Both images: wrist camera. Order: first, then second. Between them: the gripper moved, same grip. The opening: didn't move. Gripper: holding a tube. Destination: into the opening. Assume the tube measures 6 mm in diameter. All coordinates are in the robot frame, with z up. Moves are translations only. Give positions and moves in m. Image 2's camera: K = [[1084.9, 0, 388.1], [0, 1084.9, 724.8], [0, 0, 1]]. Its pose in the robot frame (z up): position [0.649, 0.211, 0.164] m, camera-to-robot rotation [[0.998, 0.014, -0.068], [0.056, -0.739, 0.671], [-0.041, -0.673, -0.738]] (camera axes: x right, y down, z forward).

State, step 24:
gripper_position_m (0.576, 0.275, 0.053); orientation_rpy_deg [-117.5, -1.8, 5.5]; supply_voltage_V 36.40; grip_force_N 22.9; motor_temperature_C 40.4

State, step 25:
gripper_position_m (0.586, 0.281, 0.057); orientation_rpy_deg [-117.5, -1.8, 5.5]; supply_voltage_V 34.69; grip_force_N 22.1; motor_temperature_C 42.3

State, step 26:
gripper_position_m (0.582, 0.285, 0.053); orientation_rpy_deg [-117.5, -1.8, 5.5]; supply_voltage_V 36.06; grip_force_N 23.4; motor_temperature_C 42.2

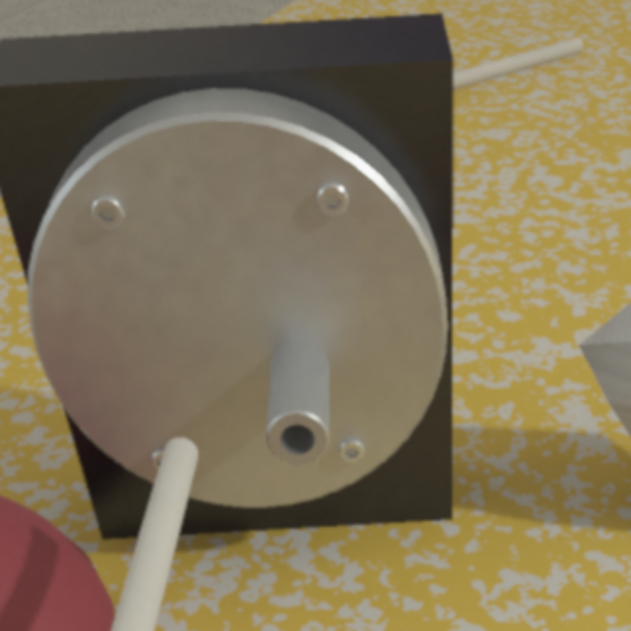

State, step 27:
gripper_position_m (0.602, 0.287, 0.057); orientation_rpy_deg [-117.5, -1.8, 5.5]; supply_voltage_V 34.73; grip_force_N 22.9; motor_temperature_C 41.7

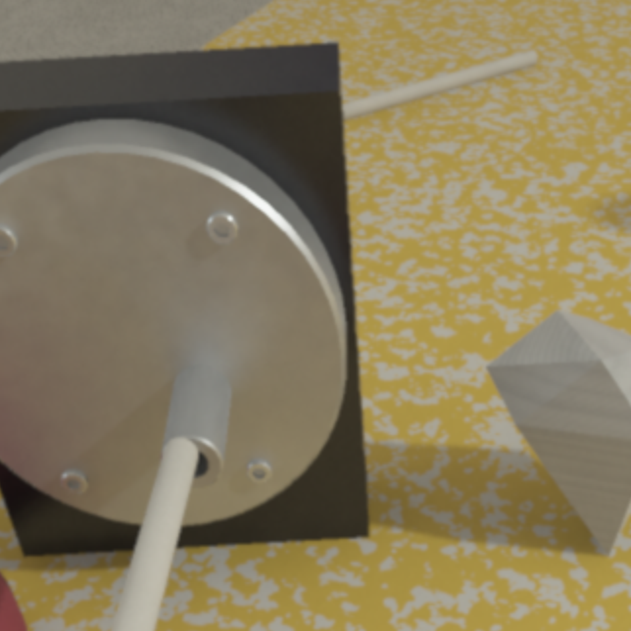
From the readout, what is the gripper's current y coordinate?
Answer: 0.287 m
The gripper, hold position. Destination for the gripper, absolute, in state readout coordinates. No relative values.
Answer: (0.602, 0.287, 0.057)
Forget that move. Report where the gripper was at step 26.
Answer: (0.582, 0.285, 0.053)
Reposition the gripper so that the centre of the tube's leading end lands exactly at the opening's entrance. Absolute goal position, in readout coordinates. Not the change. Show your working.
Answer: Now at (0.602, 0.287, 0.057)
Move by (0.001, 0.000, -0.003)
x: 0.602 + 0.001 = 0.603
y: 0.287 + 0.000 = 0.287
z: 0.057 - 0.003 = 0.054
So: (0.603, 0.287, 0.054)
